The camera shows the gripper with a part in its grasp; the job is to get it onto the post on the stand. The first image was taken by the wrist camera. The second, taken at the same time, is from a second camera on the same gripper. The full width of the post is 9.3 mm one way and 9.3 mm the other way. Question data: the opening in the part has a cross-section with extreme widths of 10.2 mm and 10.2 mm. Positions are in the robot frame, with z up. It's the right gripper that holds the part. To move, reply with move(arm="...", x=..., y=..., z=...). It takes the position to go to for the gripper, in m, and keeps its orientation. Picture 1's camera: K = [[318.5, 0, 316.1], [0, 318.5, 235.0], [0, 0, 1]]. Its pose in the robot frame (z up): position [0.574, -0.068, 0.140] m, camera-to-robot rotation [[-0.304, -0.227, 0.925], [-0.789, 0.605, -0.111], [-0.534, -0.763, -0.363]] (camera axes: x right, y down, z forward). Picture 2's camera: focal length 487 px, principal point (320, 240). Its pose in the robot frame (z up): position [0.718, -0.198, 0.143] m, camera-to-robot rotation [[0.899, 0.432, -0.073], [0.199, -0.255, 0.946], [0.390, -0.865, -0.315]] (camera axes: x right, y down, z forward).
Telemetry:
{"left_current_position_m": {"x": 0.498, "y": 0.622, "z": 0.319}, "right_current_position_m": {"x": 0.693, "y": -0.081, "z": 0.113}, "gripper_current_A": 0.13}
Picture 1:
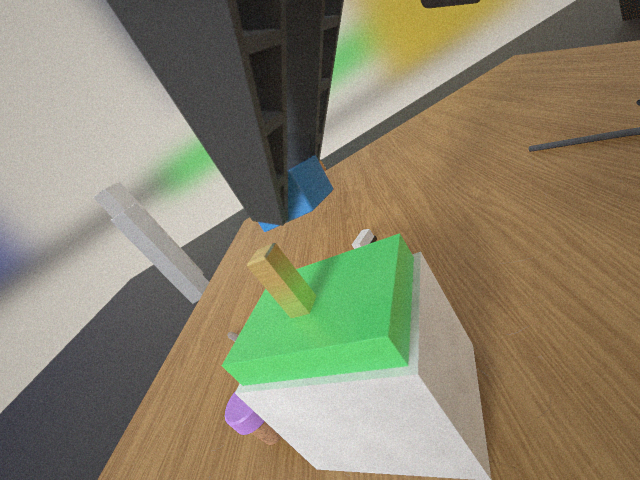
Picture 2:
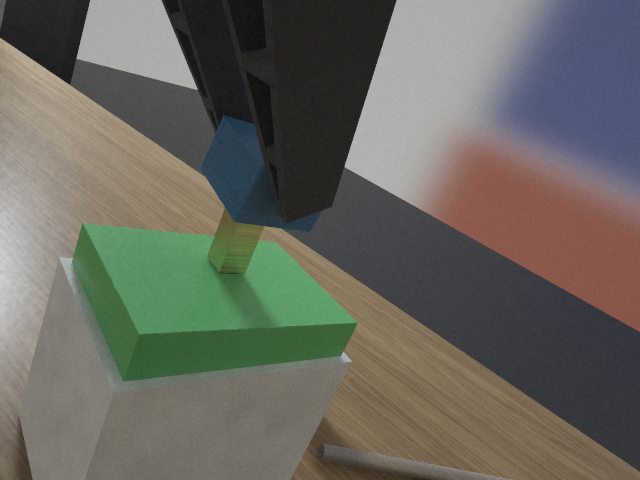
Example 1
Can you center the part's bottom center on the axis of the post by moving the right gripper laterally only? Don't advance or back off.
move(arm="right", x=0.687, y=-0.060, z=0.113)
